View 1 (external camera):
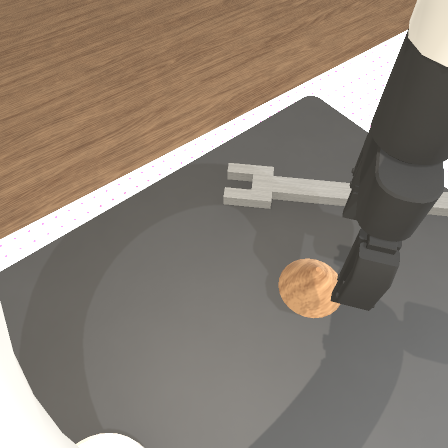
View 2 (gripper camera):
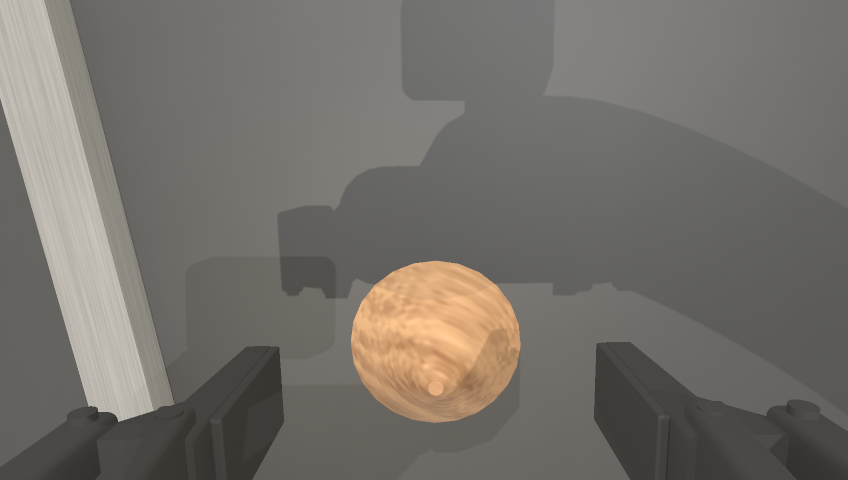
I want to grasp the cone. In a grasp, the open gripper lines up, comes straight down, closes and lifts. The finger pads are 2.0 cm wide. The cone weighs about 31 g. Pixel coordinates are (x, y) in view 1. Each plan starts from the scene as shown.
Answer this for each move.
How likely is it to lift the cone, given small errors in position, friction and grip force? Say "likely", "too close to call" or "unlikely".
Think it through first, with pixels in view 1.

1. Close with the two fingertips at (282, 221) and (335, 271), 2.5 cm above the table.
Way in: a finger hits the cone at (329, 276).
Answer: unlikely

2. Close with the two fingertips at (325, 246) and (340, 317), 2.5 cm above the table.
Way in: clear.
The fingers overlap it by 1.0 cm from their tips.
They meet a corner or a slope.
That's too steep for friction to hold.
Answer: unlikely
